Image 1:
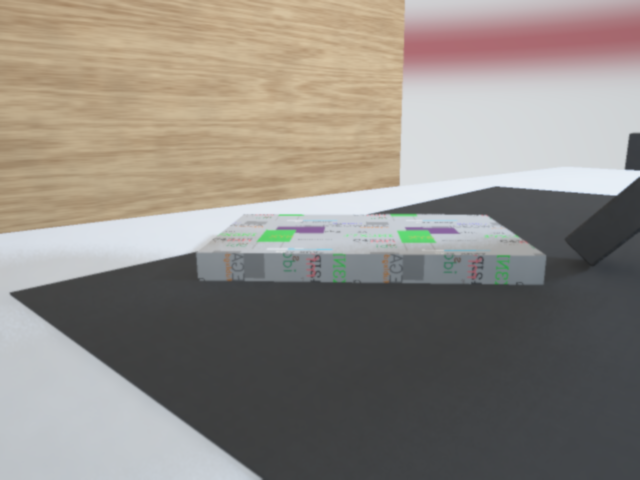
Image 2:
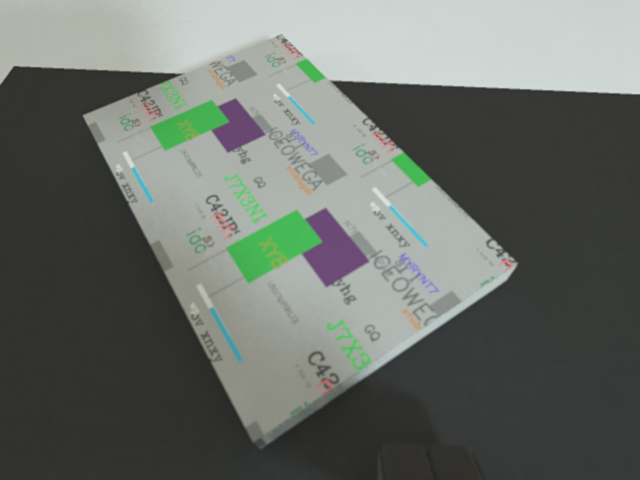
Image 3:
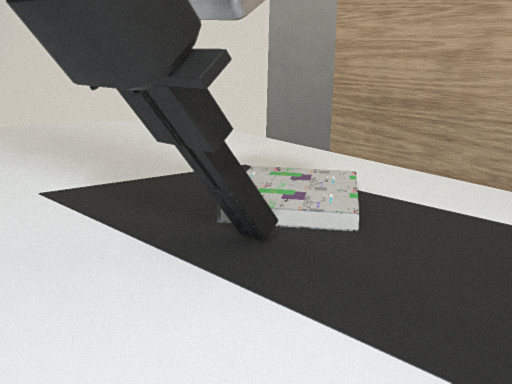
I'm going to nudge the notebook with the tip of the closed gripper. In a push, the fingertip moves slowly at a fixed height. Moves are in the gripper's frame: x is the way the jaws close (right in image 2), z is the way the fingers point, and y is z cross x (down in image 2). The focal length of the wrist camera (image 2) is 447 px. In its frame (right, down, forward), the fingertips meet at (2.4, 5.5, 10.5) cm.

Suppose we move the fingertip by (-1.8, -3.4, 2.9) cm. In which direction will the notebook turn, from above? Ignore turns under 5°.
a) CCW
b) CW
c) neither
c

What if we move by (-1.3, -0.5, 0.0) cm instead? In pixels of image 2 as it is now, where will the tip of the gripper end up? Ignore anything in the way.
(368, 452)
